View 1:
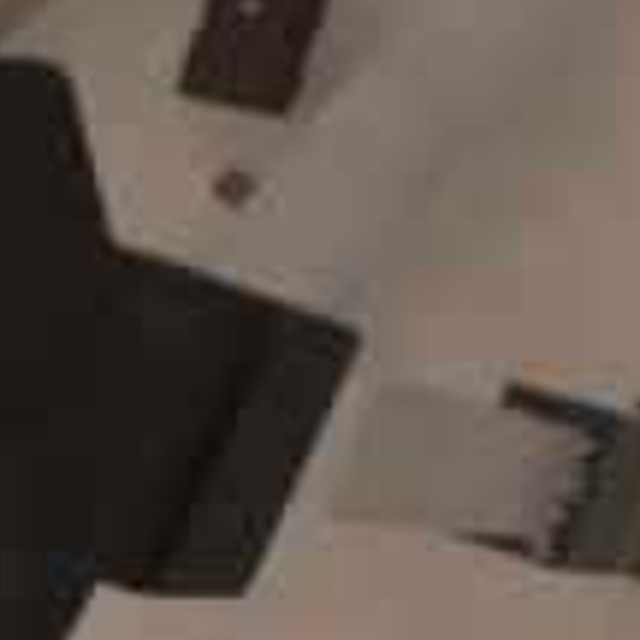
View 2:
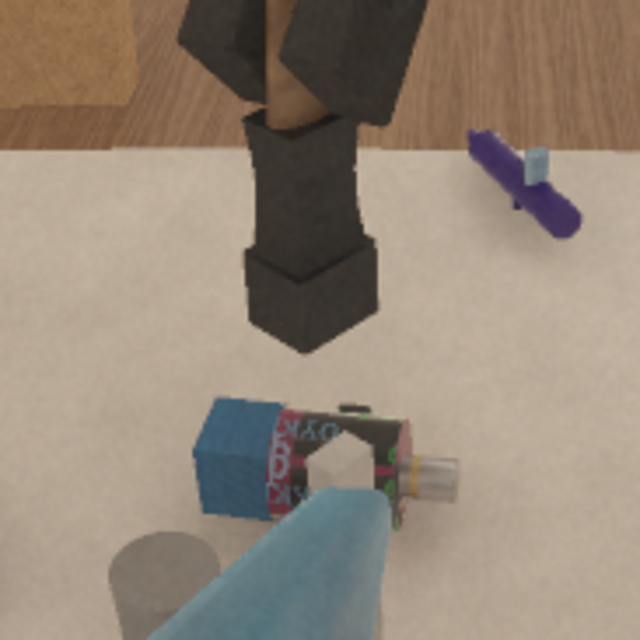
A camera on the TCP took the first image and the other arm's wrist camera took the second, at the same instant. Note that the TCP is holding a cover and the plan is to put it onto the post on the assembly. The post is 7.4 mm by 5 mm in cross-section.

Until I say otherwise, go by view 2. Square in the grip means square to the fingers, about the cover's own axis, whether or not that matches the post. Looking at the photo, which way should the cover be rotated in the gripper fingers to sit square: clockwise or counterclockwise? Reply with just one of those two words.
counterclockwise

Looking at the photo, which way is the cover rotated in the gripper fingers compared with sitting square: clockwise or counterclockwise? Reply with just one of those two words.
clockwise

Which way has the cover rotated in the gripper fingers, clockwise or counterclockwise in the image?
Clockwise

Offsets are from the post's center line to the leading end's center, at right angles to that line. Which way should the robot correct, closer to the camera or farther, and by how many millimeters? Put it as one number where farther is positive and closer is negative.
-2 mm

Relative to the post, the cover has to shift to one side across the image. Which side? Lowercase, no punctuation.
right

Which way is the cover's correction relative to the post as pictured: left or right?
Right

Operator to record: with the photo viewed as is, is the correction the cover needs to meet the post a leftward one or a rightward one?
Rightward
